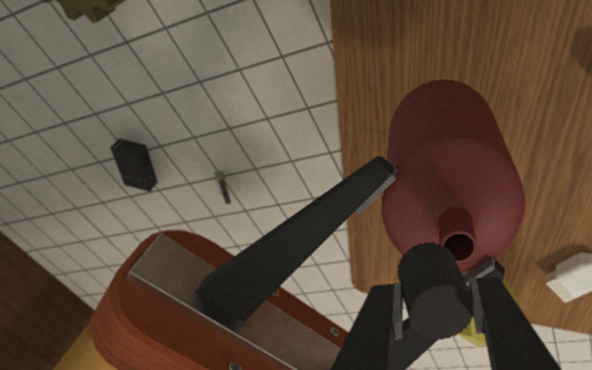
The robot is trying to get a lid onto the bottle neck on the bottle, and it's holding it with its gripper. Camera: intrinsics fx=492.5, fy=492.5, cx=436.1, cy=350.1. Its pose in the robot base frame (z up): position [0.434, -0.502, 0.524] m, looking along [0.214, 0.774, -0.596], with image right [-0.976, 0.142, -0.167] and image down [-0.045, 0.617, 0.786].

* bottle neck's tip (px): [458, 247]
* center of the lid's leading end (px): [426, 269]
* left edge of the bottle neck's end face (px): [440, 249]
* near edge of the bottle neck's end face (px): [457, 230]
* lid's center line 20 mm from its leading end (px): [441, 311]
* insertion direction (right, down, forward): [-0.04, -0.66, 0.75]
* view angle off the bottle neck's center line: 30°
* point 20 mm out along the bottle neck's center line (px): [464, 286]
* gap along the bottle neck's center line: 11 mm
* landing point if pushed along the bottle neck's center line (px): [425, 248]
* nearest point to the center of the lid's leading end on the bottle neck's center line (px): [461, 268]
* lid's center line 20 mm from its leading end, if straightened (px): [428, 313]
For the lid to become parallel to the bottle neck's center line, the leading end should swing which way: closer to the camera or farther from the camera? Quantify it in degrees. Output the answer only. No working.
0°
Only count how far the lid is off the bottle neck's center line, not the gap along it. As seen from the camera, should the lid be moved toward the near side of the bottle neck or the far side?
far
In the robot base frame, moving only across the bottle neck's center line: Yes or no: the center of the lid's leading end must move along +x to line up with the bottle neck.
no
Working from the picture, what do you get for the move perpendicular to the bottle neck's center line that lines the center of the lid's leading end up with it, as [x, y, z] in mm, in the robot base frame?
[-9.2, 1.5, -1.9]
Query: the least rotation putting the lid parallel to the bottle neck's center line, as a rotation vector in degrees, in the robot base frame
[0, 9, 2]
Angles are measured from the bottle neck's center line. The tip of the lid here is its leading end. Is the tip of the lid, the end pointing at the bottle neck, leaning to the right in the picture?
No
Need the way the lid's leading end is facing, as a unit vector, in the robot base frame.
[0.38, 0.16, -0.91]
